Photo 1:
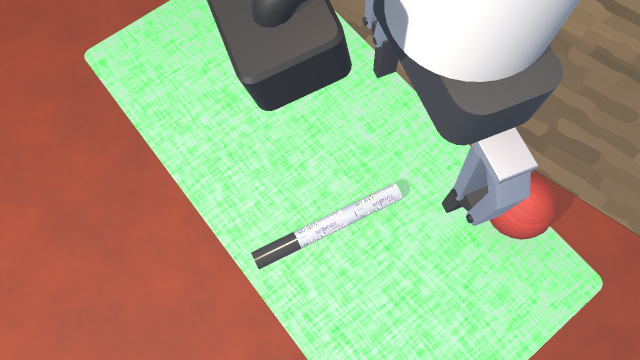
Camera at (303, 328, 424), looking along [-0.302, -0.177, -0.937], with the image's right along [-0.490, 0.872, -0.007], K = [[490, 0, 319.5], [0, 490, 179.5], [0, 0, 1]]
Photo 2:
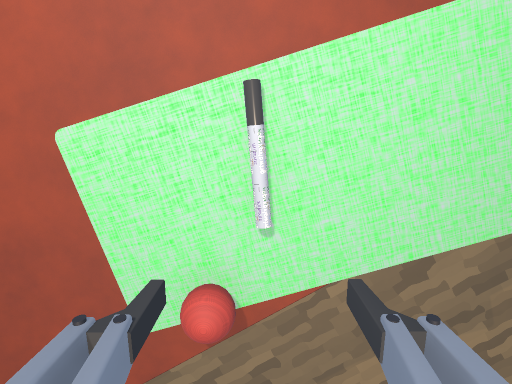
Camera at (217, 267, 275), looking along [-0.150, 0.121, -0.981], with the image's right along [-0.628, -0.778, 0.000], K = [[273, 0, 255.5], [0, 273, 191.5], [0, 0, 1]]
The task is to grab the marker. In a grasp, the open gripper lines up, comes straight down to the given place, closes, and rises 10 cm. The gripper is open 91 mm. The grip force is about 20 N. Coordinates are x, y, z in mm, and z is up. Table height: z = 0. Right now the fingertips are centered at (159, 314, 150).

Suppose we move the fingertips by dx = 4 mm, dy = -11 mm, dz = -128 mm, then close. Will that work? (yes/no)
no

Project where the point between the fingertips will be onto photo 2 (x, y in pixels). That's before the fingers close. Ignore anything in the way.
(262, 208)

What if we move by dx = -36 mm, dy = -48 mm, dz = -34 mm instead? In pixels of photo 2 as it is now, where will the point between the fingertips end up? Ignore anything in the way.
(353, 258)

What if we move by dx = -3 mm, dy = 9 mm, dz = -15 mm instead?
(247, 288)

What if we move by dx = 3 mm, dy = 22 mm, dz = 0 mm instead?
(219, 311)

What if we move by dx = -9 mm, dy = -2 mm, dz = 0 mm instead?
(269, 301)

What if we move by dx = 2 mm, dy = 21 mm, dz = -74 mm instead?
(233, 252)

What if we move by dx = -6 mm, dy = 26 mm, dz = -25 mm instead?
(228, 300)

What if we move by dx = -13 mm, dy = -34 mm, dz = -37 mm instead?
(311, 242)

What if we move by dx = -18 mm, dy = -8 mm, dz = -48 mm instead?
(282, 265)
